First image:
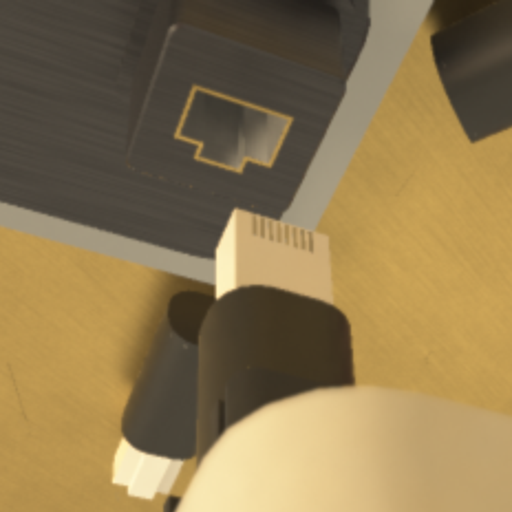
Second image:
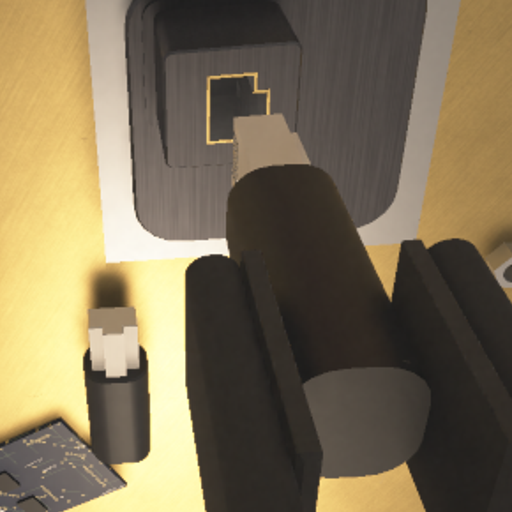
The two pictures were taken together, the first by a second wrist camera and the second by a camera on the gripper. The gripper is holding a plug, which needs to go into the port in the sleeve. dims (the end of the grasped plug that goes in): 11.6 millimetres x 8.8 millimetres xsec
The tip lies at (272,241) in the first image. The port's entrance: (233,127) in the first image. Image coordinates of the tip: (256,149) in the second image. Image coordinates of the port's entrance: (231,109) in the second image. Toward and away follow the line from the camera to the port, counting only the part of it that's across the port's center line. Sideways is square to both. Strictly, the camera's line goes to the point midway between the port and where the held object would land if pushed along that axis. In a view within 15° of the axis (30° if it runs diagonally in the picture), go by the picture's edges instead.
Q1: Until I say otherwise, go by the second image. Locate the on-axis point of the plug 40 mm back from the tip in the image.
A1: (333,366)

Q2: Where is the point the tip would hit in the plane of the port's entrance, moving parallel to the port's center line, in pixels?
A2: (232,83)

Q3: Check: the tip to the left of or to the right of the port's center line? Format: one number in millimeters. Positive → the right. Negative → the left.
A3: 1.5

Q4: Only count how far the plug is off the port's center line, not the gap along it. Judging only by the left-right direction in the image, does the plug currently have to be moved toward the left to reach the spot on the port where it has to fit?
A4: Yes

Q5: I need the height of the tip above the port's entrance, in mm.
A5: 19.3 mm

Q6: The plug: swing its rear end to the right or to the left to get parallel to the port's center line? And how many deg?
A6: 0°

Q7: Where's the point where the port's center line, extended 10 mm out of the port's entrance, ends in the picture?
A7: (242,142)

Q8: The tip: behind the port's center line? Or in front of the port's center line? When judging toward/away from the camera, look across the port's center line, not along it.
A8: In front

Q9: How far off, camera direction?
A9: 4.6 mm too close to the camera.

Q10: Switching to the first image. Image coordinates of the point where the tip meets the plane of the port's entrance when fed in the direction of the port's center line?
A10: (269,139)

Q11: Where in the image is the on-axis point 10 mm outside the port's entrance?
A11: (233,178)

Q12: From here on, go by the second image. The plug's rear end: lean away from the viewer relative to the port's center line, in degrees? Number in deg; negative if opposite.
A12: 0

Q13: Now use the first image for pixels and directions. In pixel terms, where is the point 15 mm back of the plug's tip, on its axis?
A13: (275,332)

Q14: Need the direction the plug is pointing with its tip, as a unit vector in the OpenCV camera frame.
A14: [-0.05, -0.81, 0.58]

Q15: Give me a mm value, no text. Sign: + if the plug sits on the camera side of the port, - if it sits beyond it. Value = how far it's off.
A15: -1.8

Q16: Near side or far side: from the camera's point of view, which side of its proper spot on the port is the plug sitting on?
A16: Far side
